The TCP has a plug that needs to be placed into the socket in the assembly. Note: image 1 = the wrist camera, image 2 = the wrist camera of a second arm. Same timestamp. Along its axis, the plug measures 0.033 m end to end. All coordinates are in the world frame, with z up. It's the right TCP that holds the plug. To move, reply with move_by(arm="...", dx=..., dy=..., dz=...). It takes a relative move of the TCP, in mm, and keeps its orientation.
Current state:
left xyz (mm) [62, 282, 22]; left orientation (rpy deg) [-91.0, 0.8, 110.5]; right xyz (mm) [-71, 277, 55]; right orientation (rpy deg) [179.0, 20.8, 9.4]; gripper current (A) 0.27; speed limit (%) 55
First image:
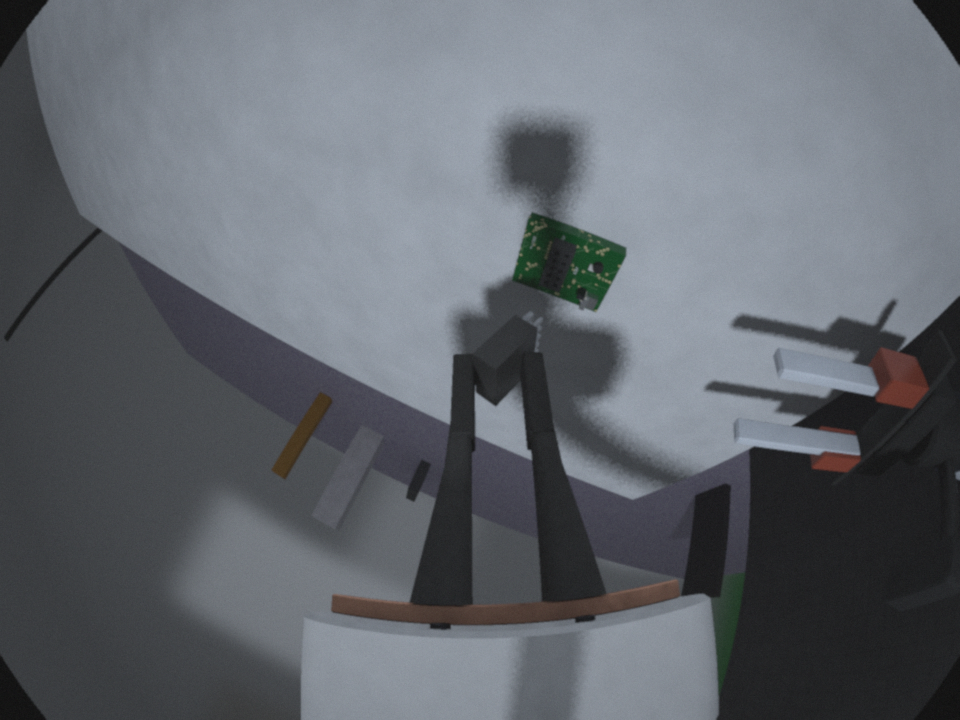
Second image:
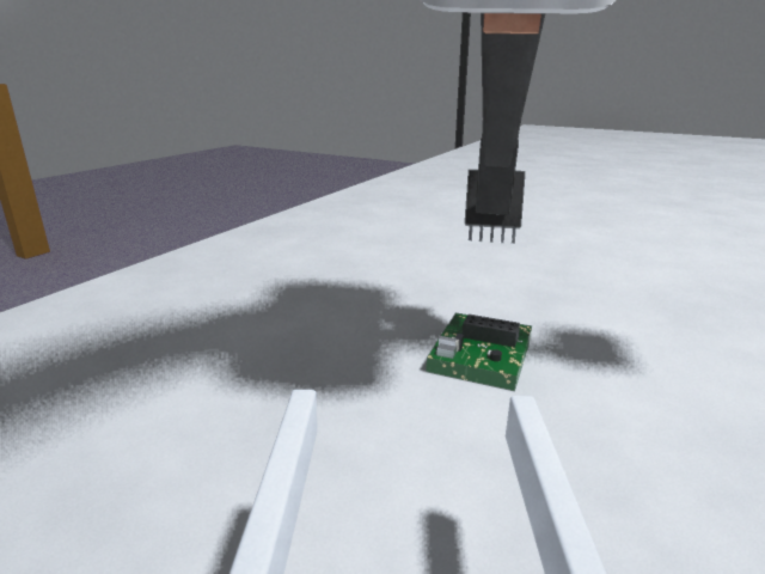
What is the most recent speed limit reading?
55%
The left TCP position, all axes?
[62, 282, 22]
